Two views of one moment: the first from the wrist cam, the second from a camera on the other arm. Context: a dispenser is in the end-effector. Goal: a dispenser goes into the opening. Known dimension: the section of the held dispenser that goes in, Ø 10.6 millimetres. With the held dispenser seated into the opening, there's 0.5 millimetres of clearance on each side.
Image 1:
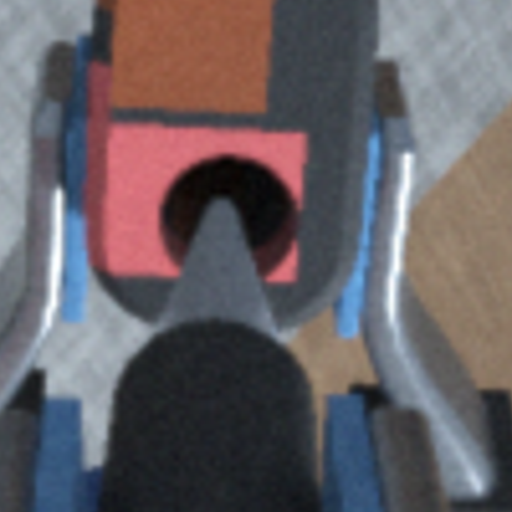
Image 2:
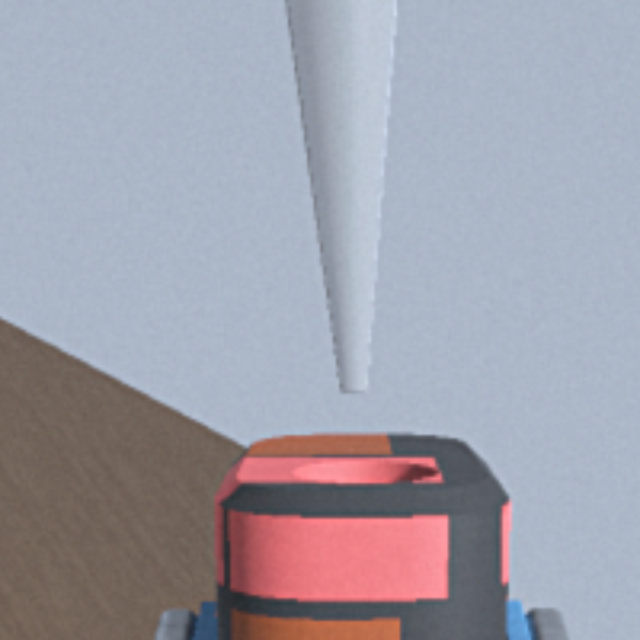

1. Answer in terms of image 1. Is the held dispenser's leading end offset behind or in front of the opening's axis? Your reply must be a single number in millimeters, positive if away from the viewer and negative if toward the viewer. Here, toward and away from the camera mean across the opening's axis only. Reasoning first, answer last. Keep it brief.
Image 1: leading end at (220,212), opening at (228,221)
Image 2: leading end at (353,391), opening at (365,471)
Let g be the gap along the axis, d the offset away from image 1's camera, and s the offset to the right in image 1
s ≈ -0.6 mm
In image 1 it looks -0.8 mm out along the axis: 0.32 g + 0.95 d = -0.8
In image 2 it looks 6.4 mm out along the axis: 0.99 g - 0.15 d + 0.02 s = 6.4
Solving: g = 6.0 mm, d = -2.9 mm
Answer: -2.9
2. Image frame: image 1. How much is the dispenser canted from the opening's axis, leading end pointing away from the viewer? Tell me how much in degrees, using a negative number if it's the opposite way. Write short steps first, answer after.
If it were straight, the dispenser would be seen about 18° from end-on
It's seen about 18° from end-on
Its rear end leans 18 - 18 = 0°
Answer: 0
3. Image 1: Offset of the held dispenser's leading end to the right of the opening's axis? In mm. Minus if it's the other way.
-0.6
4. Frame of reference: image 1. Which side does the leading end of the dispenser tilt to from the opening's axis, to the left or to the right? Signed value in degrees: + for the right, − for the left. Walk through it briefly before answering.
Leading end at (220,212)
50 mm back along its center line: (211,478)
If it were straight, that would be at (239,483)
The difference has a component of 28.4 px to the left
At about 17.28 px/mm, that's 28.4 / 17.28 = 1.6 mm
Its rear end leans asin(1.6 / 50) = 2° that way, so its leading end points to the right
Answer: 2
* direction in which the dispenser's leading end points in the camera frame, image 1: [0.01, -0.38, 0.93]
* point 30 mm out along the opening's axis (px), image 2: (366,89)
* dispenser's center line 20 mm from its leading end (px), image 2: (345,141)
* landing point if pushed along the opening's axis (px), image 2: (353,466)
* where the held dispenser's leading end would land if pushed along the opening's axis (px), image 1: (219,188)
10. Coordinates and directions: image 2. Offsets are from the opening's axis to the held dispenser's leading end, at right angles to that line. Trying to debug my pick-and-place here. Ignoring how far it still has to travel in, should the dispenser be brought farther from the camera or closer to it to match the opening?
Closer
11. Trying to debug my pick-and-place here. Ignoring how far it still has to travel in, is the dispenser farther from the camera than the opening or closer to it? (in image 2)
Farther
